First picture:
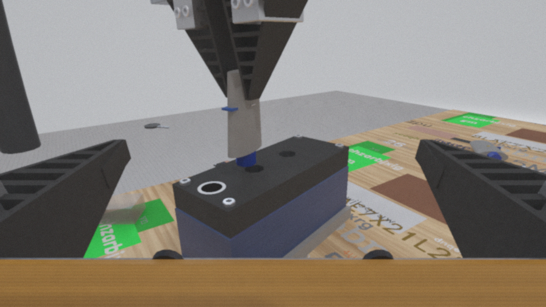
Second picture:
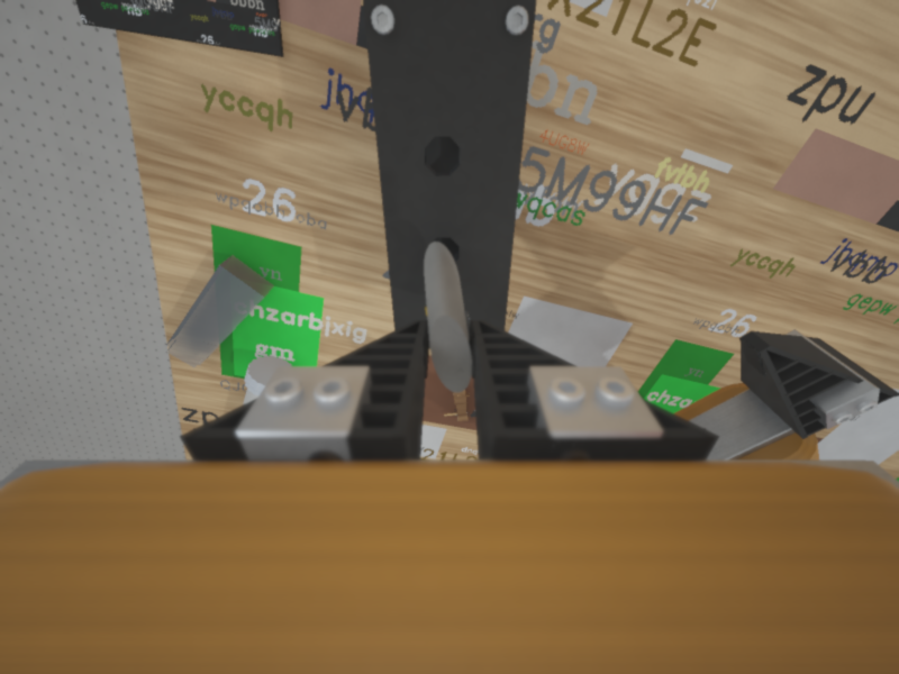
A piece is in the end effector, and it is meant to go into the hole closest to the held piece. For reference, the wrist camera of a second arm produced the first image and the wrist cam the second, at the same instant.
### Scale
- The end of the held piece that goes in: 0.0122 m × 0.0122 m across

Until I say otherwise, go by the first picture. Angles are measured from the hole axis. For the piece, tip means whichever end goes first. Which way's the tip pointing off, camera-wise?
Away from the camera.
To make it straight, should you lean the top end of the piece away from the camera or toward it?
away
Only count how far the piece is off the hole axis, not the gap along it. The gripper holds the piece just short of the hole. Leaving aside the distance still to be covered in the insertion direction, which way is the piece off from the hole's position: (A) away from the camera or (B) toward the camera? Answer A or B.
B
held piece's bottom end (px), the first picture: (245, 163)
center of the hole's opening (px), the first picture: (254, 168)
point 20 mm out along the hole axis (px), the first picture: (252, 139)
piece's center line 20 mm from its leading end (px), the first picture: (245, 133)
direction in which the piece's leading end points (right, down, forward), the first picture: [-0.01, 0.93, 0.37]
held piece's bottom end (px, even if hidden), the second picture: (441, 272)
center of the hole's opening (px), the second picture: (443, 252)
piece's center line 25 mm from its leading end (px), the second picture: (445, 301)
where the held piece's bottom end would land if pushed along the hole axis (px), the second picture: (441, 267)
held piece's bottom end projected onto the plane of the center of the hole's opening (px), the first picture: (246, 171)
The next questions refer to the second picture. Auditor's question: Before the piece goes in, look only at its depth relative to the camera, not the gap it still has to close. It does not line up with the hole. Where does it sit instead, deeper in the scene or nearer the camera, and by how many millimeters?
Deeper in the scene, 6.2 mm
